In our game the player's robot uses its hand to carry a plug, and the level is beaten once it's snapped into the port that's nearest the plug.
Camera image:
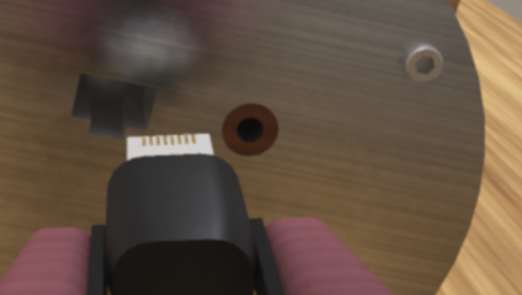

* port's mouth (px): (114, 102)
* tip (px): (168, 156)
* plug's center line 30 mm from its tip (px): (179, 249)
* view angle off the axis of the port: 19.7 degrees
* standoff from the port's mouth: 0.0177 m
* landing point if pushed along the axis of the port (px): (161, 113)
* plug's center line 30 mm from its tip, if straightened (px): (186, 254)
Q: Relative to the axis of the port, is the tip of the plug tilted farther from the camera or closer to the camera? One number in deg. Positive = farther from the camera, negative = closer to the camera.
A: 1.4
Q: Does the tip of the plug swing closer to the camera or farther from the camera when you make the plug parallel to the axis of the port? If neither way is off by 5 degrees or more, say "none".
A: none
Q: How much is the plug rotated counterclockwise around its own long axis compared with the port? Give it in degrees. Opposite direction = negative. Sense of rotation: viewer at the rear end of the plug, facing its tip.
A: 15.4
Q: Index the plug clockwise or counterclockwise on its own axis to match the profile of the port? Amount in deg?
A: clockwise, 15.4 degrees
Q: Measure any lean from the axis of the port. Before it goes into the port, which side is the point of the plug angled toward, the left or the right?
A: It's angled toward the right.
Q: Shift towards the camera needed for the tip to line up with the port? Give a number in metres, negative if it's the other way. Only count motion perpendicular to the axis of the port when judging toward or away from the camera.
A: 0.0028
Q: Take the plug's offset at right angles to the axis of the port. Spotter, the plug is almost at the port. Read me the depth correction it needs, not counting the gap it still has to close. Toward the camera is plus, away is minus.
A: +2.8 mm
